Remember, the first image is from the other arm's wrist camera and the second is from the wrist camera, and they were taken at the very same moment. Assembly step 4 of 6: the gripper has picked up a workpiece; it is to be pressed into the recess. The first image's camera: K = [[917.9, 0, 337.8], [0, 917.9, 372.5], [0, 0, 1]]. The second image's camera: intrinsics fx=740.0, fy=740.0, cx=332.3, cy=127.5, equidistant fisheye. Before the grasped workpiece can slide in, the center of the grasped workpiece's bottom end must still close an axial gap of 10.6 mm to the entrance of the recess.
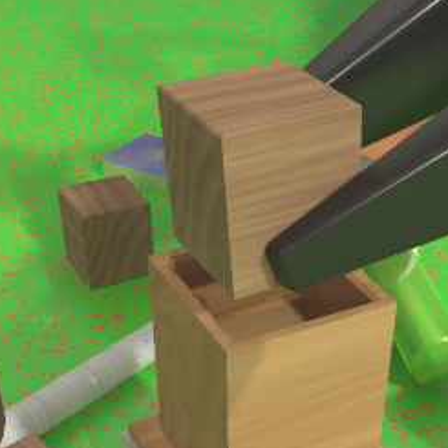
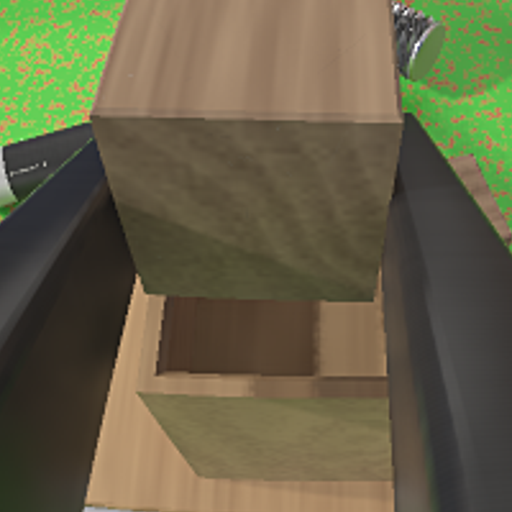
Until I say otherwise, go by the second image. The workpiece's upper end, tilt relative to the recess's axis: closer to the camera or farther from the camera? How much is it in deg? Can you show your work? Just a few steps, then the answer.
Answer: If it were straight, the workpiece would be seen about 34° from end-on
It's seen about 36° from end-on
Its upper end leans 36 - 34 = 2° farther from the camera, so its lower end points closer to the camera
Answer: 2° farther
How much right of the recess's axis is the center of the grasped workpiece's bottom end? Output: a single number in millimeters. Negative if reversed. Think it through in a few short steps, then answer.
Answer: Lower end at (264, 209), recess at (291, 264)
Gap along the axis ≈ 10.6 mm
Pushed straight in, it lands at (269, 245)
Its miss has a component of 20.0 px left
Scale that way ≈ 6.3 px/mm
Offset = 20.0 / 6.3 = 3.2 mm
Answer: -3.2
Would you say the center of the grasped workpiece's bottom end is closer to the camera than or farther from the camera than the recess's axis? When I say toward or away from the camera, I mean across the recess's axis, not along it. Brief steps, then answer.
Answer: The second image: lower end at (264, 209), recess at (291, 264)
The first image: lower end at (265, 250), recess at (269, 278)
Let g be the gap along the axis, d the offset away from the second image's camera, and s the offset to the right in the second image
s ≈ -3.2 mm
In the second image it looks 8.5 mm out along the axis: 0.49 g + 0.87 d + 0.02 s = 8.5
In the first image it looks 6.3 mm out along the axis: 0.84 g - 0.32 d + 0.43 s = 6.3
Solving: g = 10.6 mm, d = 3.9 mm
Answer: farther
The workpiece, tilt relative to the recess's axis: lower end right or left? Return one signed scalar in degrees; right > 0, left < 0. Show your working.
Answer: Lower end at (264, 209)
30 mm back along its center line: (256, 59)
If it were straight, that would be at (245, 67)
The difference has a component of 11.5 px right
At about 8.51 px/mm, that's 11.5 / 8.51 = 1.4 mm
Its upper end leans asin(1.4 / 30) = 3° that way, so its lower end points left
Answer: -3
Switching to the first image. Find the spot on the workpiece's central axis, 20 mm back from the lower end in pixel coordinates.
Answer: (260, 170)
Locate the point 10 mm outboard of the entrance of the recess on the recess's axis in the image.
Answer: (270, 242)
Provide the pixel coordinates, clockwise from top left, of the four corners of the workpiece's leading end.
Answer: (178, 240), (290, 208), (355, 262), (235, 300)
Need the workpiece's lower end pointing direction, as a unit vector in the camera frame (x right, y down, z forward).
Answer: [0.00, 0.79, 0.61]
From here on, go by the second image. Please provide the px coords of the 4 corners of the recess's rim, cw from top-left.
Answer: (190, 169), (402, 170), (414, 372), (164, 369)
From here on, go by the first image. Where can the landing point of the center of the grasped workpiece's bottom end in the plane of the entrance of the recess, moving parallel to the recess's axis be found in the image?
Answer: (264, 289)
